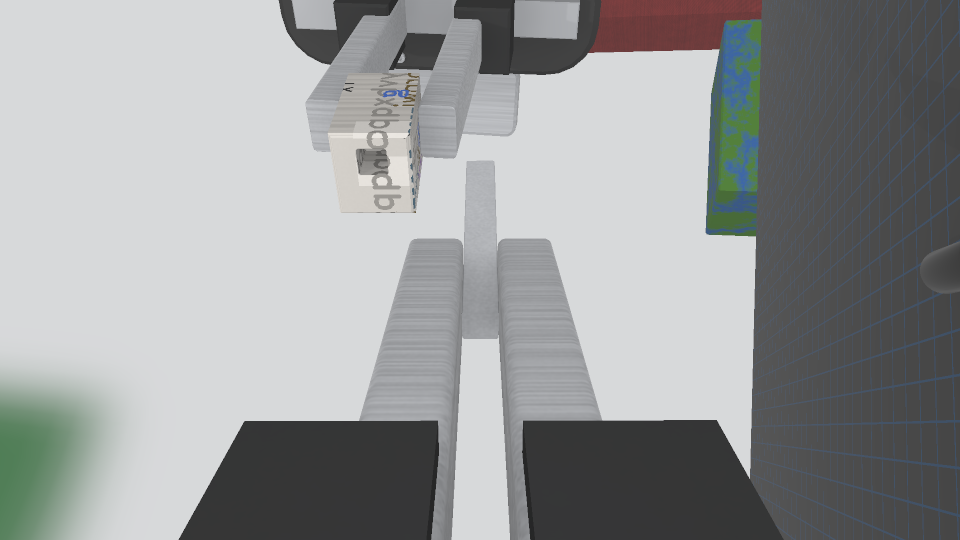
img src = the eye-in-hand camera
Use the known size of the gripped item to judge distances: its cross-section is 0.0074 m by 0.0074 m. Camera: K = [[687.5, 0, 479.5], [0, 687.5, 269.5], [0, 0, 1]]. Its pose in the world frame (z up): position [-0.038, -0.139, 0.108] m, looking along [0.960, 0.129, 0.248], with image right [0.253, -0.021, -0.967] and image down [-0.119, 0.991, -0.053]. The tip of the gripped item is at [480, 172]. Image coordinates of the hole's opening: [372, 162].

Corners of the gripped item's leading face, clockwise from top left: [466, 160], [494, 160], [494, 184], [466, 184]
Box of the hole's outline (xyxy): [355, 149, 388, 175]
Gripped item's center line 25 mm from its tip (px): [480, 229]
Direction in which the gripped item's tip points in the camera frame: [0.00, -0.64, 0.77]
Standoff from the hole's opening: 7 mm
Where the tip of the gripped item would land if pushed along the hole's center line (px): [480, 158]
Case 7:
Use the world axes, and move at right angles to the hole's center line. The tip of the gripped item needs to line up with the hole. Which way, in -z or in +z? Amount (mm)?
29 mm +z
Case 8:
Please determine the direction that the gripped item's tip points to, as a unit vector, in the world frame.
[0.81, -0.54, 0.22]
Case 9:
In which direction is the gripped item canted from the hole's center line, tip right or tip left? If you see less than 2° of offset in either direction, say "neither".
neither
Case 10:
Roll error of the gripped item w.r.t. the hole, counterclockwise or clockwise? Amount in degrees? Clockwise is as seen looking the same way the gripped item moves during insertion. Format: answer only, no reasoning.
0°
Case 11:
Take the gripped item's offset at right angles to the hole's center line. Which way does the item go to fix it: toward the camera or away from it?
Away from the camera, 6 mm.
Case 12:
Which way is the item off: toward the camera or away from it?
Toward the camera, 6 mm.
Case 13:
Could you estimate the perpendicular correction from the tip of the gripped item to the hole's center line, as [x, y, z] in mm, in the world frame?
[-7.0, 1.6, 28.8]
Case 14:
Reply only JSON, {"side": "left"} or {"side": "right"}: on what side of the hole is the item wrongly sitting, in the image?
{"side": "right"}
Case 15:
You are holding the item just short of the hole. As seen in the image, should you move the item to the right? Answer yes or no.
No
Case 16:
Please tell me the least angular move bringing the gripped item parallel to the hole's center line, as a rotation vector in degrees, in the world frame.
[0, 0, 0]
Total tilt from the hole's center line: 0°
